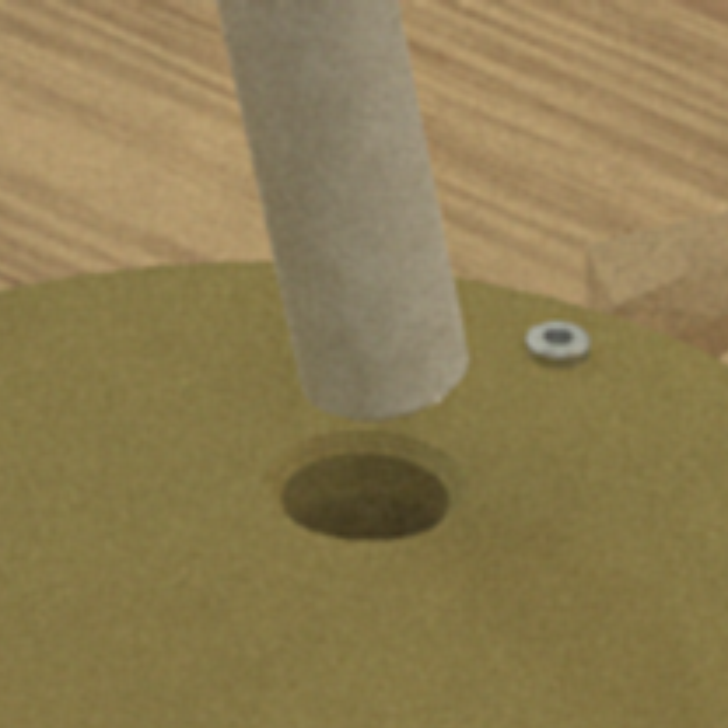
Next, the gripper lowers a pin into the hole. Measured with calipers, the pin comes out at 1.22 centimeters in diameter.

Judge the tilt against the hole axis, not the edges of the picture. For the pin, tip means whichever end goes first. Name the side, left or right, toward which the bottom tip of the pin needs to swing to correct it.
left

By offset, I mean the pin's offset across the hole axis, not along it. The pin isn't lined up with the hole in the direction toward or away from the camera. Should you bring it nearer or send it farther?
Nearer

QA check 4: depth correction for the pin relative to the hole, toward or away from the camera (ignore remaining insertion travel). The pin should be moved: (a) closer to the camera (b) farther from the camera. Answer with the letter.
a

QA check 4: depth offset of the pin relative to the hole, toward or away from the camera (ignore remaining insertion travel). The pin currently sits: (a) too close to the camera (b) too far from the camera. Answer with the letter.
b

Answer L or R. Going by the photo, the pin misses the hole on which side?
R

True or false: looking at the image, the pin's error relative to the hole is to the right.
True

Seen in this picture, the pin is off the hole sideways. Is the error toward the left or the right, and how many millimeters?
Toward the right, 1 mm
